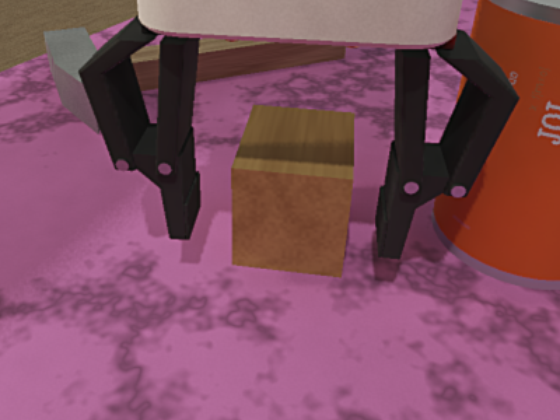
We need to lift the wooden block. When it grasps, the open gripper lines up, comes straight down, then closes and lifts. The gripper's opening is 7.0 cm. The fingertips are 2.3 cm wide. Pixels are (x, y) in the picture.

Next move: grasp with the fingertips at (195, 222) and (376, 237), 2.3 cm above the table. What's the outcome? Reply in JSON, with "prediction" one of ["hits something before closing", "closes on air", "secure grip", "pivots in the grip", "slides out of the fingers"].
{"prediction": "secure grip"}
